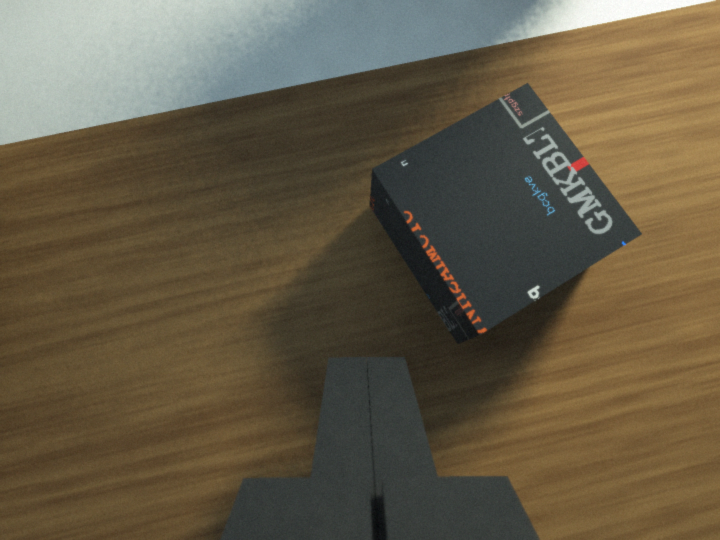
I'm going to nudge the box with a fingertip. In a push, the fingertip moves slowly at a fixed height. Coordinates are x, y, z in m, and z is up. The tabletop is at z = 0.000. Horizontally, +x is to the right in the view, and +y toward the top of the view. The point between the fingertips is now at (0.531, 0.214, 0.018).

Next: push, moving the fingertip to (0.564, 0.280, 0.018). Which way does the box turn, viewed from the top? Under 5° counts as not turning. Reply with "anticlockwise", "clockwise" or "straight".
clockwise

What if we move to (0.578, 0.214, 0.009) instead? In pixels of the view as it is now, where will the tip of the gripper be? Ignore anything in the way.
(504, 390)

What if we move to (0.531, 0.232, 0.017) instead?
(366, 335)

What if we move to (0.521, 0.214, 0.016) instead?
(337, 391)

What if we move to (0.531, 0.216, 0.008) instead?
(366, 386)
